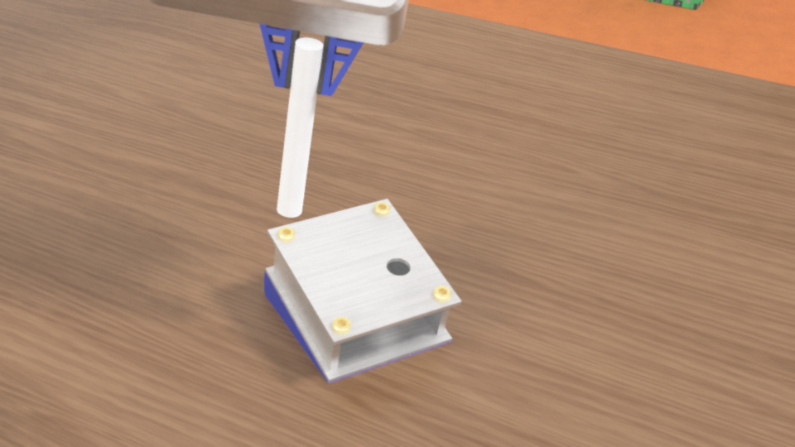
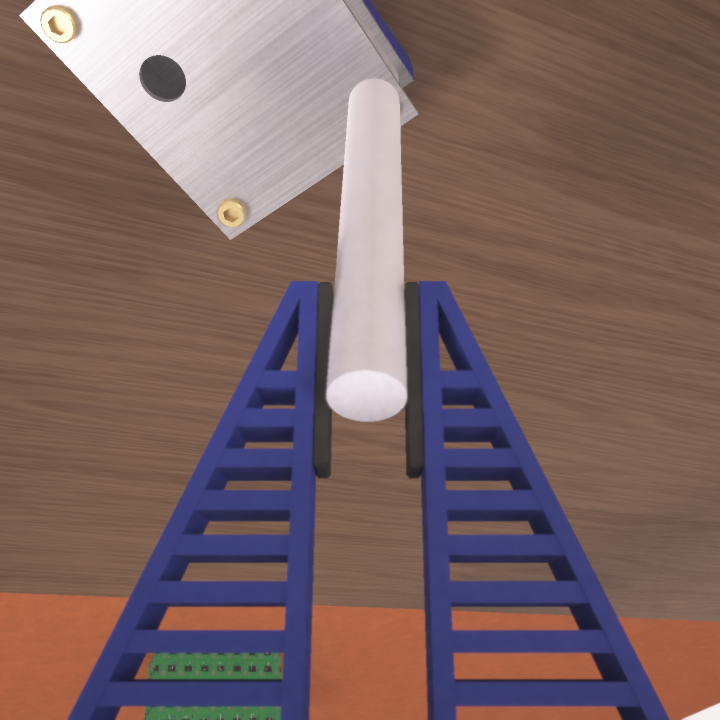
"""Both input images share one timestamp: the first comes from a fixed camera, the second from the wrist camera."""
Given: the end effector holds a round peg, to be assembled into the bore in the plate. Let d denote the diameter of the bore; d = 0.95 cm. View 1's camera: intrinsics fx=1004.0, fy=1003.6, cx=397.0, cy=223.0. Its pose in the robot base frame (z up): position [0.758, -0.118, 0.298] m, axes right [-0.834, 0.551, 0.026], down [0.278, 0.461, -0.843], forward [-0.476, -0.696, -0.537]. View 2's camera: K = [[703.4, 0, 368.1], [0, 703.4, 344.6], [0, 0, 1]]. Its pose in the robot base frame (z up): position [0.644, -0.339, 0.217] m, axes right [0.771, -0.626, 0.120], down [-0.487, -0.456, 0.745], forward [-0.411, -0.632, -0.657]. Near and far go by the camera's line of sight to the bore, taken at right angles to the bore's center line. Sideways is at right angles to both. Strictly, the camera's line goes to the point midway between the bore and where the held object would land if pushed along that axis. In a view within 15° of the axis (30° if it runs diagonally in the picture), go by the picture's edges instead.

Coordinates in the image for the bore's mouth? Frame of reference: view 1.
(398, 266)
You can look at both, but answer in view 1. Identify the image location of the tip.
(289, 210)
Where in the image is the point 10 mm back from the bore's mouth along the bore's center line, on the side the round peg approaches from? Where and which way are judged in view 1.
(401, 248)
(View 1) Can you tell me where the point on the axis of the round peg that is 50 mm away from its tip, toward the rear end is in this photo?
(303, 90)
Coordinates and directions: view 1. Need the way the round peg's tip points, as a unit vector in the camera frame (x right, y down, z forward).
[-0.16, 0.81, 0.57]
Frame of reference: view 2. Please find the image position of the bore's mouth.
(162, 79)
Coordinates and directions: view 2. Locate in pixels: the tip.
(374, 102)
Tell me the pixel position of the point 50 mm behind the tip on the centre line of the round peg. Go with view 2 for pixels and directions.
(369, 293)
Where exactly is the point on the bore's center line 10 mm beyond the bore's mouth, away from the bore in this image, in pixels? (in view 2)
(150, 96)
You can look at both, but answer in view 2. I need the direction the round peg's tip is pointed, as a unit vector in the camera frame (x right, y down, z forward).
[0.02, -0.73, 0.69]
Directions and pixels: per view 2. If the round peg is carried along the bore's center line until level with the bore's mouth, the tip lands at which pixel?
(373, 64)
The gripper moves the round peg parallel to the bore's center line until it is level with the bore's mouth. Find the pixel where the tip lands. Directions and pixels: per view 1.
(286, 252)
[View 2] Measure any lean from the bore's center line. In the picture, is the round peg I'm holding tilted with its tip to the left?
Yes
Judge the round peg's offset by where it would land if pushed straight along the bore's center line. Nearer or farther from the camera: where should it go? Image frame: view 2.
farther
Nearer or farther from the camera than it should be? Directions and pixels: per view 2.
nearer
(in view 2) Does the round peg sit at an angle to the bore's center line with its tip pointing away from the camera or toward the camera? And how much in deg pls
Toward, 8°
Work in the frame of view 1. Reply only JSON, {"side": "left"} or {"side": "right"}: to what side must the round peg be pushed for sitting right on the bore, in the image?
{"side": "right"}
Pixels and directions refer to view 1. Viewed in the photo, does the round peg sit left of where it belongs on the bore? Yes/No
Yes
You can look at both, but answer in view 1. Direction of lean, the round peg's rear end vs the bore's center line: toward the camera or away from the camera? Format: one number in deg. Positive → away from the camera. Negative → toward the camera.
8
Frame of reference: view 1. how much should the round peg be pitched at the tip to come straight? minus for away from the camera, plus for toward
-8°
